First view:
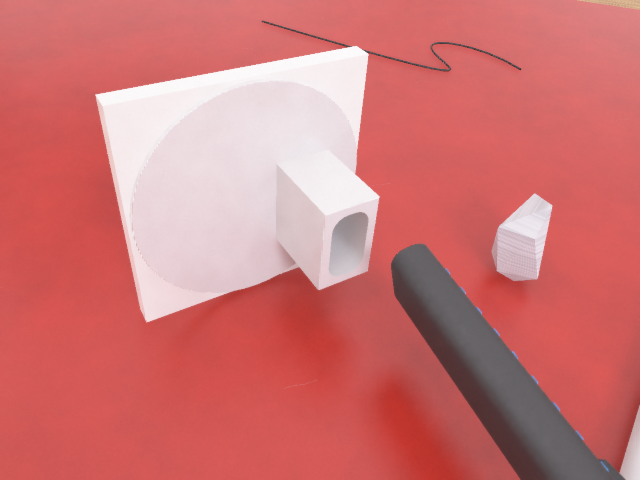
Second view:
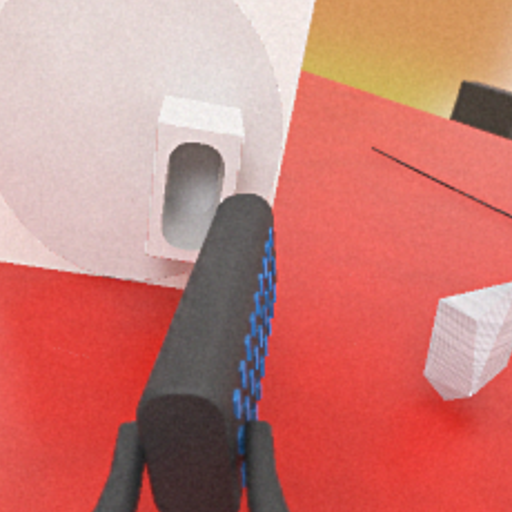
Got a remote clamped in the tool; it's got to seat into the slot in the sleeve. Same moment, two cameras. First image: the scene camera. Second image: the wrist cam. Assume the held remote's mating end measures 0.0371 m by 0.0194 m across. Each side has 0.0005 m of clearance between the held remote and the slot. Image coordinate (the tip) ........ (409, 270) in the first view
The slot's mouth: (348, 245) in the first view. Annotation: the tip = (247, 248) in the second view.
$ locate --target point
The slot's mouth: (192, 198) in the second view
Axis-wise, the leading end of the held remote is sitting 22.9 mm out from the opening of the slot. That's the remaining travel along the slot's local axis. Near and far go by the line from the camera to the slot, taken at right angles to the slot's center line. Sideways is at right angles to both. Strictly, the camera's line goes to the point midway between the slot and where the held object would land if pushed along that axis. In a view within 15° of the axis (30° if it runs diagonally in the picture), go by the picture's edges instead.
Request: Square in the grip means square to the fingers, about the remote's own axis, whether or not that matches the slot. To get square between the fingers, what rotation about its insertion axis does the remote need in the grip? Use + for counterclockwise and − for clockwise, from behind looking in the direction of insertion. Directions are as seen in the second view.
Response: -5°
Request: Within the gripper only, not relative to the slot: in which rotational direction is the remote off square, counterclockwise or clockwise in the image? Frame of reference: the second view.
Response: Counterclockwise
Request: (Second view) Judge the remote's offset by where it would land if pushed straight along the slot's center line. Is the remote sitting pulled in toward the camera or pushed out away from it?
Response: Pushed out away from the camera, 10.0 mm.
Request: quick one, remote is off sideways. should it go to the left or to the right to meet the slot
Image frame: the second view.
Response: to the left
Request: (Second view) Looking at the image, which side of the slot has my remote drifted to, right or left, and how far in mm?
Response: Right, 19.0 mm
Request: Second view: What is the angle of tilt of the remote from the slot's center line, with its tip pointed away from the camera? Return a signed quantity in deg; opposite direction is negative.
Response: 0
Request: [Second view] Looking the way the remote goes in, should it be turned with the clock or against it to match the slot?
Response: With it
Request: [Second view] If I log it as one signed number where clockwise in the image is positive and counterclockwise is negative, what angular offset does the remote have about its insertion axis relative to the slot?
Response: -15°
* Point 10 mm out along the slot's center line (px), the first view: (360, 258)
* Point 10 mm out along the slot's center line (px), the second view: (191, 207)
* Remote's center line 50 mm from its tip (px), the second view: (230, 312)
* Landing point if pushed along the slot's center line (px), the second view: (244, 225)
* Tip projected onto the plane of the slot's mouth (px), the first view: (381, 242)
